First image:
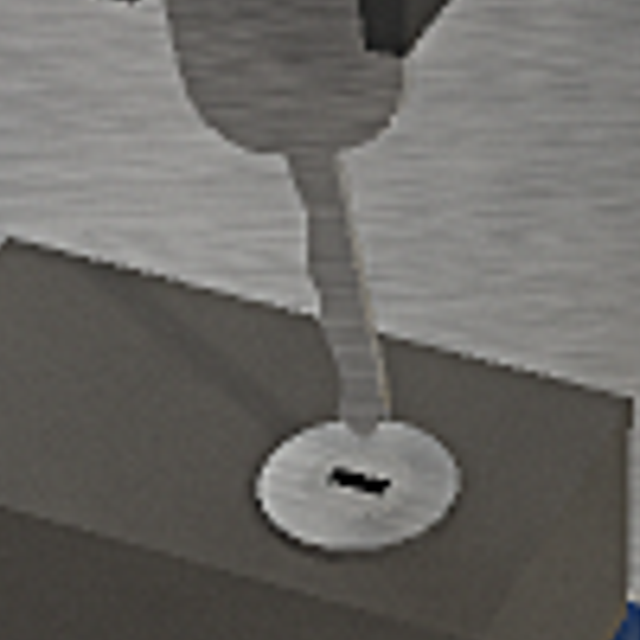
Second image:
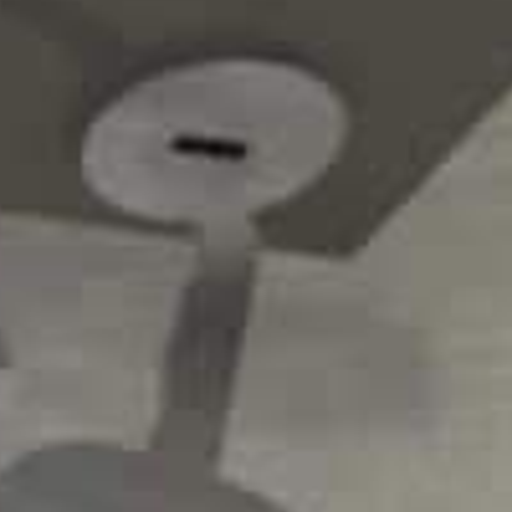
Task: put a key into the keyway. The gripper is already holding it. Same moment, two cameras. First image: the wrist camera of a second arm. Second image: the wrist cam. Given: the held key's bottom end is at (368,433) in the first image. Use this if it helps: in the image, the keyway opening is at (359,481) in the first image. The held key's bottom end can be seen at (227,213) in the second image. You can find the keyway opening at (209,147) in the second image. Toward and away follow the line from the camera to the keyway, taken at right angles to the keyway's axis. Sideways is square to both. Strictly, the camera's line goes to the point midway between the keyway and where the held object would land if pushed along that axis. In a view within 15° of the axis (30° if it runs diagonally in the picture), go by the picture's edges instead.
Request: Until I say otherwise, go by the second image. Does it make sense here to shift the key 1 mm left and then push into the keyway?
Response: Not yet. Swing the key's rear end 8 deg right and 19 deg away from the camera, pivoting on its tip. Roll it 2 deg clockwise, as seen from its rear end. Then make that move, and push it straight in.
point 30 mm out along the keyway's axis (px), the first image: (345,266)
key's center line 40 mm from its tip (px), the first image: (299,85)
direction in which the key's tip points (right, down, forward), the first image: [0.13, 0.93, 0.34]
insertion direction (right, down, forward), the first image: [-0.05, 0.79, 0.61]
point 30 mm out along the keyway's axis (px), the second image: (217,440)
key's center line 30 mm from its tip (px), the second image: (178,449)
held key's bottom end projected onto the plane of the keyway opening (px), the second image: (225,146)
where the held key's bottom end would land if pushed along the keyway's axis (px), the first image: (370,483)
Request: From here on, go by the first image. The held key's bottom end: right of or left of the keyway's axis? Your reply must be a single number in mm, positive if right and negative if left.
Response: 1
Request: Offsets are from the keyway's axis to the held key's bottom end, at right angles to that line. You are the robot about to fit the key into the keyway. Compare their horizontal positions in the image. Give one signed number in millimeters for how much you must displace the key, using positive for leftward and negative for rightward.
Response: +1 mm
